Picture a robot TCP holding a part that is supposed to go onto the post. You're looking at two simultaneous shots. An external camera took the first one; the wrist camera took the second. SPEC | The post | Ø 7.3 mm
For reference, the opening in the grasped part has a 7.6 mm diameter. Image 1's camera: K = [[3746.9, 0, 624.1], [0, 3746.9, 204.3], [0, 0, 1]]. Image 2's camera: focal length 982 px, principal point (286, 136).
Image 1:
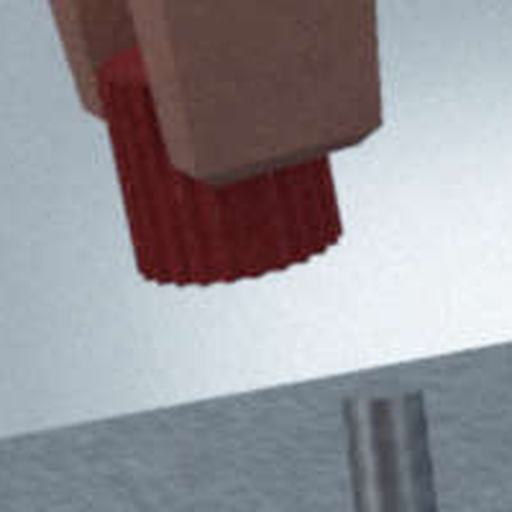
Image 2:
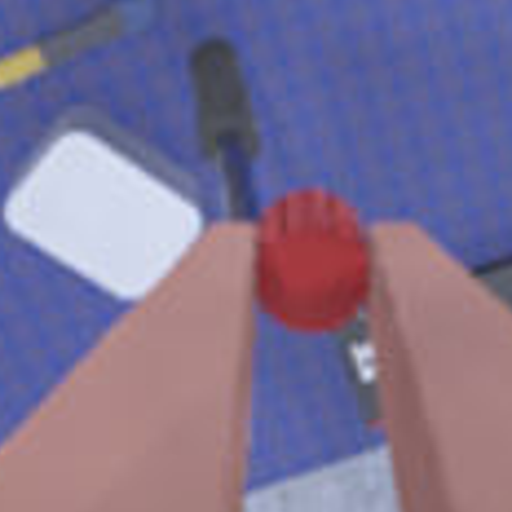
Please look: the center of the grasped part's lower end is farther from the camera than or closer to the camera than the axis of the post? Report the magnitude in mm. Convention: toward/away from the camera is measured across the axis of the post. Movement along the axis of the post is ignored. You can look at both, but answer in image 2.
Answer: closer, 6 mm
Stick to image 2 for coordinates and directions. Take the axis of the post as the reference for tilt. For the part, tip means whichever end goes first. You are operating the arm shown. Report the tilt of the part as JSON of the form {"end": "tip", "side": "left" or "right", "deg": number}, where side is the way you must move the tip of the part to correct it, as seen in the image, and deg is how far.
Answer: {"end": "tip", "side": "left", "deg": 5}
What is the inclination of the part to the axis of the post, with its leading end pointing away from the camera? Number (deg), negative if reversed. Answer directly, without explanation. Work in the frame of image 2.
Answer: 8
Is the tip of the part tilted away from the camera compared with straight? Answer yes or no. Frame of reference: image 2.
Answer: yes
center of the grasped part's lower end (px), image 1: (241, 250)
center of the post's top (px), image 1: (382, 391)
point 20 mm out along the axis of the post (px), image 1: (355, 167)
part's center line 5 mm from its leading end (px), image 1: (230, 197)
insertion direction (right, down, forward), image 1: [0.11, 0.98, 0.14]
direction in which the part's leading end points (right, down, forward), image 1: [0.16, 0.94, 0.30]
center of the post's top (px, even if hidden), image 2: (249, 248)
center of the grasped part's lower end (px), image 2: (309, 238)
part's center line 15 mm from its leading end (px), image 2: (311, 271)
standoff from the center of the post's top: 13 mm
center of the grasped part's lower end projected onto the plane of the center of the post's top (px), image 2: (299, 206)
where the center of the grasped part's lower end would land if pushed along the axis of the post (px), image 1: (258, 394)
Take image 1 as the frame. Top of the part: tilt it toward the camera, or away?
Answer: Away
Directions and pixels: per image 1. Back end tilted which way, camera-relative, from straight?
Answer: Toward the camera.
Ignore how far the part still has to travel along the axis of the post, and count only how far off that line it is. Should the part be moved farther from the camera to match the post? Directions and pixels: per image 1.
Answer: No
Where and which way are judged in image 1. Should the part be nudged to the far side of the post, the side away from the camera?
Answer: No
